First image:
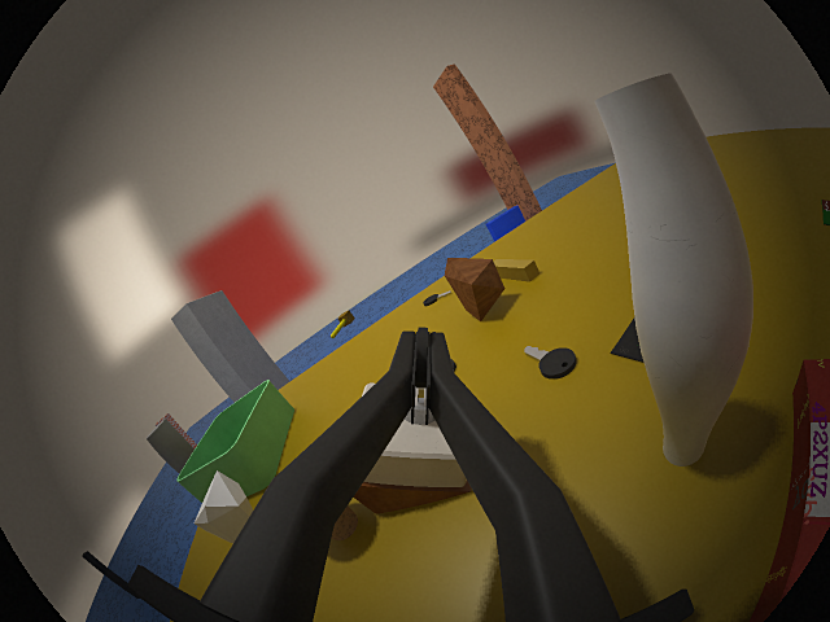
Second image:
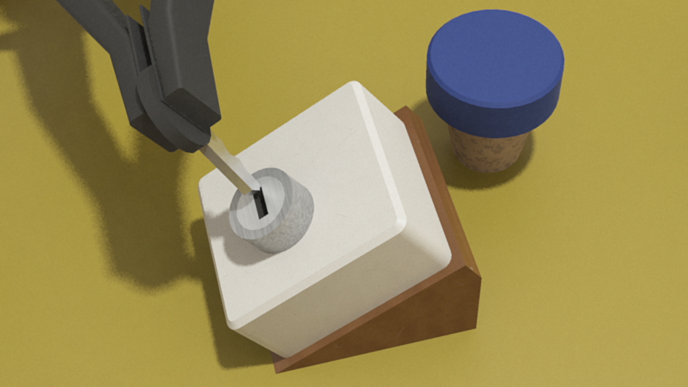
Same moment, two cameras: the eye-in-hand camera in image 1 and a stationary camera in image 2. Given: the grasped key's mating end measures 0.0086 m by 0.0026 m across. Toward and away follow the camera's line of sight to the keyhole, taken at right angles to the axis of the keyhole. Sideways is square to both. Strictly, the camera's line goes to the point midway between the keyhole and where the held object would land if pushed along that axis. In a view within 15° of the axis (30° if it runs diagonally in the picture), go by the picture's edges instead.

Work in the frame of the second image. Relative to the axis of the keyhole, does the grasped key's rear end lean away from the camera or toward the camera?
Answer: Away
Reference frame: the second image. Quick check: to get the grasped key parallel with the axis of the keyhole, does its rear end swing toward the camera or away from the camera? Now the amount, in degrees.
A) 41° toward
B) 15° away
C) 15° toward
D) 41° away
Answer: C
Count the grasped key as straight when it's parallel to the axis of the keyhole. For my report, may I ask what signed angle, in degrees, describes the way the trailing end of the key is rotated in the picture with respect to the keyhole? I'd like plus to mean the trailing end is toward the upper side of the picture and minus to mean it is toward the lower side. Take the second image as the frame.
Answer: +9°
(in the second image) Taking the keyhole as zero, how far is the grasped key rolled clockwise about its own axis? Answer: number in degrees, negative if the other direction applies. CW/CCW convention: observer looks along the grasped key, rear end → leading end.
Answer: -1
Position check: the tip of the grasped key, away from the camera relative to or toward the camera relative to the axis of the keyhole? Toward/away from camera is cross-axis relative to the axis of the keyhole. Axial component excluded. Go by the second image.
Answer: Away
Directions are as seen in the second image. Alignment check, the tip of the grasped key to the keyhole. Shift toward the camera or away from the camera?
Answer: Toward
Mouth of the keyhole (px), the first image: [420, 396]
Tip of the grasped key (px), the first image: [420, 400]
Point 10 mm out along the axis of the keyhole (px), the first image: [421, 379]
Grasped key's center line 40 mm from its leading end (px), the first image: [422, 340]
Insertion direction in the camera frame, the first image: [-0.02, 0.92, 0.38]
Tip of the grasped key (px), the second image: [255, 189]
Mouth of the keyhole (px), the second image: [260, 203]
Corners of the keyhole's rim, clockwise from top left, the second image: [252, 192], [261, 186], [268, 214], [259, 219]
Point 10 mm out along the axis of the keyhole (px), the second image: [236, 186]
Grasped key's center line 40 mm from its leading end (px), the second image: [148, 82]
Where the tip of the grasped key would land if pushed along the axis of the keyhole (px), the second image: [256, 190]
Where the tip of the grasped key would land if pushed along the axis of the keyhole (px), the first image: [420, 401]
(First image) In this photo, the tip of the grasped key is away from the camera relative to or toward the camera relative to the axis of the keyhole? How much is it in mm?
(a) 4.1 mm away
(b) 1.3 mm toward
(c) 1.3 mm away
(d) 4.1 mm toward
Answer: d
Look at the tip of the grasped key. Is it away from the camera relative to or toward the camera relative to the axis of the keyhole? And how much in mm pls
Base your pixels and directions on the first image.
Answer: Toward, 4.1 mm
